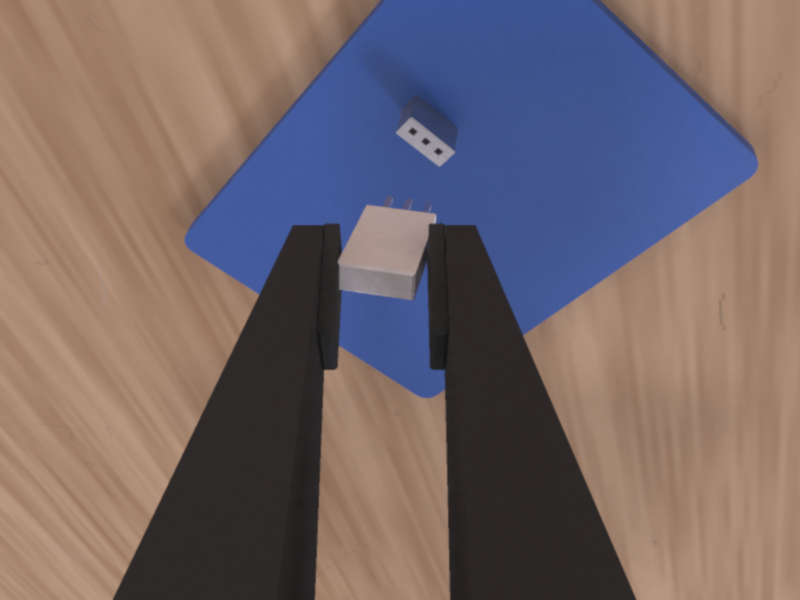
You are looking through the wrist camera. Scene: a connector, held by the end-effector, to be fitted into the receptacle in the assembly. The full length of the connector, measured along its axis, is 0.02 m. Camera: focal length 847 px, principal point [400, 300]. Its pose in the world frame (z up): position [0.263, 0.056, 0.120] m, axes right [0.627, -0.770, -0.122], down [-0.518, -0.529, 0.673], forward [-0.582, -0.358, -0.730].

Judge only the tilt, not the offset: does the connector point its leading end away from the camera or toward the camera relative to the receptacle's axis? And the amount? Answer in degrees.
away, 9°
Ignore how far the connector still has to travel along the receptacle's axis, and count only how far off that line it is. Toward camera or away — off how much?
5 mm toward the camera.
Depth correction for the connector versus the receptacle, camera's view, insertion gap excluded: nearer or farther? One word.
farther
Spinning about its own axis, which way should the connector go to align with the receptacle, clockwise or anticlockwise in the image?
It should go clockwise.
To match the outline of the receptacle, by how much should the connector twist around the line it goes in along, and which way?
Clockwise, 38°.
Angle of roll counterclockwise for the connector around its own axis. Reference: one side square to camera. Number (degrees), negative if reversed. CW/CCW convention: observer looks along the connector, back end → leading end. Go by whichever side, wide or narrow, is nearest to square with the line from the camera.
17
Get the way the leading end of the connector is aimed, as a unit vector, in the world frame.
[-0.09, -0.16, -0.98]
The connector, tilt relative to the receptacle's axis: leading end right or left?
right
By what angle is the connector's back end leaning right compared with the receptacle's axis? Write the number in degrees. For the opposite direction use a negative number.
-5
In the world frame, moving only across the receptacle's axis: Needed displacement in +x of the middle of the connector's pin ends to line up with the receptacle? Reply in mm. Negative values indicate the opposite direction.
-4
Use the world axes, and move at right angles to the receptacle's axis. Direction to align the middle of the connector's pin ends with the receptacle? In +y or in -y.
-y
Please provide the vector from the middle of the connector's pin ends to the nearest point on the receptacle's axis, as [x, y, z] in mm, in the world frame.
[-3.7, -3.0, 0.0]
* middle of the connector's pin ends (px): [409, 201]
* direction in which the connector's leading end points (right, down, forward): [0.19, -0.53, 0.83]
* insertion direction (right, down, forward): [0.12, -0.67, 0.73]
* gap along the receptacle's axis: 22 mm
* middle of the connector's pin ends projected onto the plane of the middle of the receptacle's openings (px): [426, 114]
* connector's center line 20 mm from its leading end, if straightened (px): [388, 306]
